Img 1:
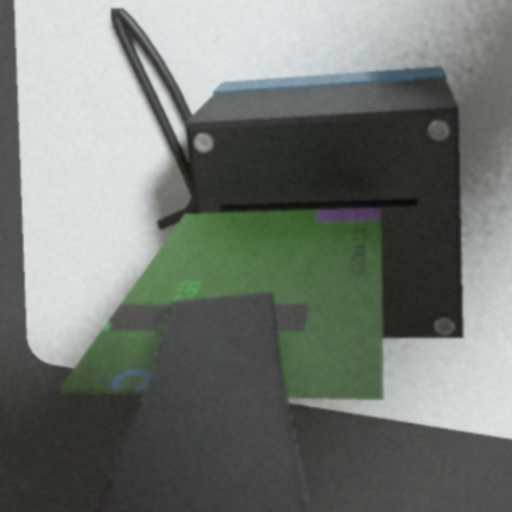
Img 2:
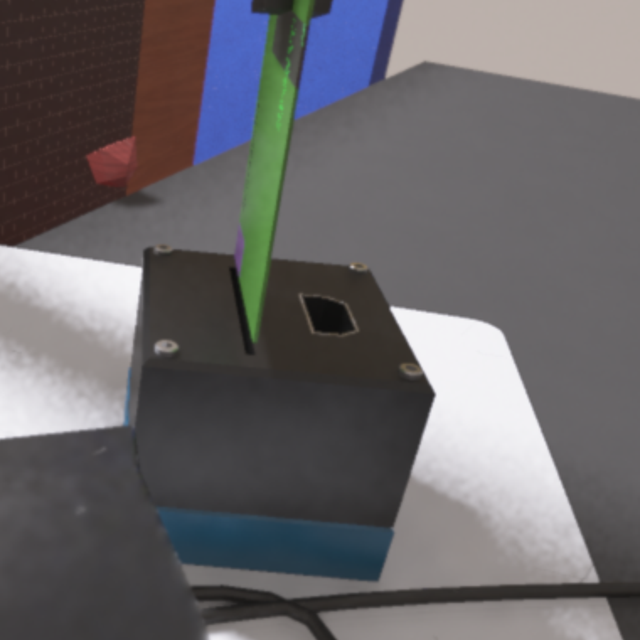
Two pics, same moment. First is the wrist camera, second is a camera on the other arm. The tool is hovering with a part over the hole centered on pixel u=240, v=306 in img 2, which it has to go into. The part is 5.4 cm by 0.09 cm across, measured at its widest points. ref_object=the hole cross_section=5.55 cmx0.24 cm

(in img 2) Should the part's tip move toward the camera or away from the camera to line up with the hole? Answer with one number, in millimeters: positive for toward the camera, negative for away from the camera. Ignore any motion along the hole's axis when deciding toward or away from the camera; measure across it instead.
-9.2

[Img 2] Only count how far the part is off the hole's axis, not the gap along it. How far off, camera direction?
9.2 mm too close to the camera.

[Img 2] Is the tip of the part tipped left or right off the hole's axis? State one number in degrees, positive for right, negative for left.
1

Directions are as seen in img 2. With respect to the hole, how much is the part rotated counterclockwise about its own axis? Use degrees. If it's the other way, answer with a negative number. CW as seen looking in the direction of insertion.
0
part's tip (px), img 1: (280, 212)
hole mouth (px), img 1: (315, 205)
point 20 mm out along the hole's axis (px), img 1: (309, 233)
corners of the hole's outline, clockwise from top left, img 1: (219, 204), (417, 198), (417, 206), (220, 212)
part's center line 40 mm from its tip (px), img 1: (257, 274)
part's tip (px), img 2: (244, 295)
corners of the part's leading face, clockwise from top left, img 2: (234, 257), (237, 257), (256, 340), (252, 340)
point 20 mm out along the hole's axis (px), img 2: (253, 233)
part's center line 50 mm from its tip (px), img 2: (276, 85)
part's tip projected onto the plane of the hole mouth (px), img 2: (239, 321)
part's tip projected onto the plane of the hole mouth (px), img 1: (283, 203)
